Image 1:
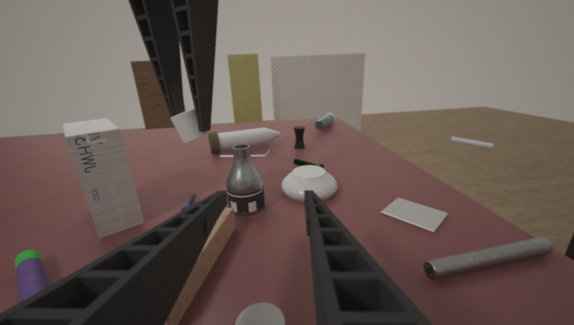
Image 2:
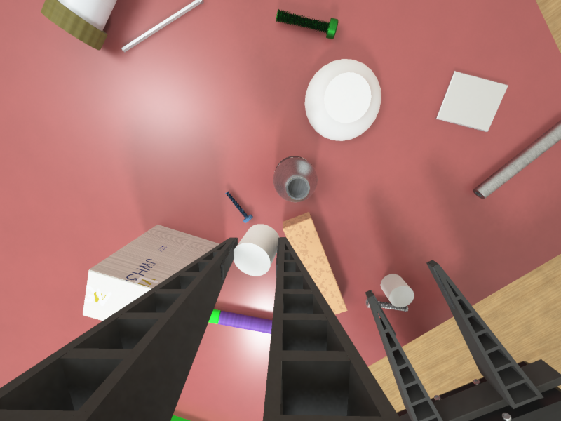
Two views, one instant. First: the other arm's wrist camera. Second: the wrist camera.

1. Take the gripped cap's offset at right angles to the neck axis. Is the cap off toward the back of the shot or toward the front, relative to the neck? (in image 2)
Toward the back
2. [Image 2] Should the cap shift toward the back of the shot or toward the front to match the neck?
Toward the front
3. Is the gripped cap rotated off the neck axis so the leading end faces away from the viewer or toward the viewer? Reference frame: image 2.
toward
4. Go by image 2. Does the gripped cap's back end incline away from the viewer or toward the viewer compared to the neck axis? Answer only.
away
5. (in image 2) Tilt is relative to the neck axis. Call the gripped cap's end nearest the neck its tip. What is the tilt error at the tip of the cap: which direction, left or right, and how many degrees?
Right, 14°
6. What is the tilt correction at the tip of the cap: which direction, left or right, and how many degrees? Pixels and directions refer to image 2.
Left, 14°
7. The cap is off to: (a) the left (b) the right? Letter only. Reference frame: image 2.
a
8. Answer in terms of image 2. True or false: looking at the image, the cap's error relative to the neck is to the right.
False
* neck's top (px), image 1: (241, 146)
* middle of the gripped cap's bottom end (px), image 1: (196, 136)
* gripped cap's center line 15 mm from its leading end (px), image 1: (187, 120)
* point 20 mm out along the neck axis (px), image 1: (238, 124)
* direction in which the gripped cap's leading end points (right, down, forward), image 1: [0.34, 0.87, 0.36]
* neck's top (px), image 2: (297, 188)
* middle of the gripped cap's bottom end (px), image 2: (263, 239)
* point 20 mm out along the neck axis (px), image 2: (299, 194)
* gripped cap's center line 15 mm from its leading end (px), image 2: (255, 253)
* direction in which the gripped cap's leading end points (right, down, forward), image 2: [0.26, -0.43, 0.86]
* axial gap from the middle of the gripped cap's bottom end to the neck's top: 14 mm
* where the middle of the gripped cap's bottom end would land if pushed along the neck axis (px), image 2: (264, 231)
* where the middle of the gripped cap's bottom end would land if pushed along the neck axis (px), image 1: (198, 152)
